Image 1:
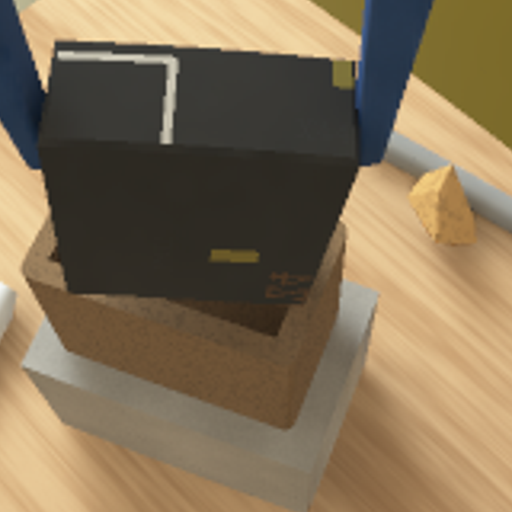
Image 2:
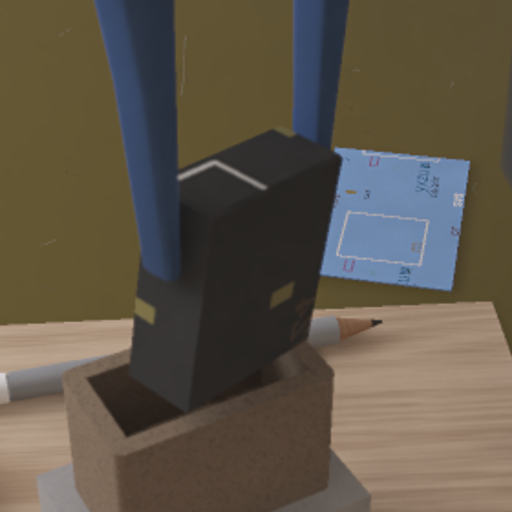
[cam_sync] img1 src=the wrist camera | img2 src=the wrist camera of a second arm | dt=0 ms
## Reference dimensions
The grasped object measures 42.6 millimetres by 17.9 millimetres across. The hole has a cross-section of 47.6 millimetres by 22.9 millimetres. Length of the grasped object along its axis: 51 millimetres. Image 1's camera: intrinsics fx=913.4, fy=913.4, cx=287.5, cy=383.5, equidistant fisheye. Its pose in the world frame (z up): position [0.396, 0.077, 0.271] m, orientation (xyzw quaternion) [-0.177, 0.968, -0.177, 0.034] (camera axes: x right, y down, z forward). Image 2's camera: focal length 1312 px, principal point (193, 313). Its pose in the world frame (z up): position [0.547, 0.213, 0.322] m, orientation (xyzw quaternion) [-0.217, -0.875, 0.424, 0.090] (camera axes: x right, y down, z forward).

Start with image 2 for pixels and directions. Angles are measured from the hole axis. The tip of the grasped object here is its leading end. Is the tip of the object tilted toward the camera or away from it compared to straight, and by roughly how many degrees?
Toward the camera, 3.9°

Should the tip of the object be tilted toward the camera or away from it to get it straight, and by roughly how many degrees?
Away from the camera, 3.9°

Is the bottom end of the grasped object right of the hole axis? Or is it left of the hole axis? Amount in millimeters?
5.3 mm right

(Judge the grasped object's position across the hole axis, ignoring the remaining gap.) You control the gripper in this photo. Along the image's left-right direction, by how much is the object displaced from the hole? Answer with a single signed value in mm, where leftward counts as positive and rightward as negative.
-5.3 mm

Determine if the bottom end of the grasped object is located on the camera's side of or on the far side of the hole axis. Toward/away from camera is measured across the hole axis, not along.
Camera's side

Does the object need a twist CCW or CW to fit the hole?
It needs a 20.4° twist CW.
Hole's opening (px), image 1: (181, 247)
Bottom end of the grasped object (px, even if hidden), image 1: (188, 256)
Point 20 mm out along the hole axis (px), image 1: (169, 190)
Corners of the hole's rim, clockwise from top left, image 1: (98, 167), (319, 236), (276, 338), (47, 260)
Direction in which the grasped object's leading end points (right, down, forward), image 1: [-0.14, 0.30, 0.94]
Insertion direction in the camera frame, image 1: [0.00, 0.35, 0.94]
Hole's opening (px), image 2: (197, 373)
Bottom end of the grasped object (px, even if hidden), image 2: (220, 359)
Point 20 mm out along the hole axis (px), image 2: (195, 307)
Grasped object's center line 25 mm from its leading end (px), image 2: (233, 268)
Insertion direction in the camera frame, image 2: [0.03, 0.78, 0.63]
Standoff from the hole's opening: 6.1 mm
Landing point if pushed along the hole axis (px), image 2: (220, 379)
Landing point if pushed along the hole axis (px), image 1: (191, 271)
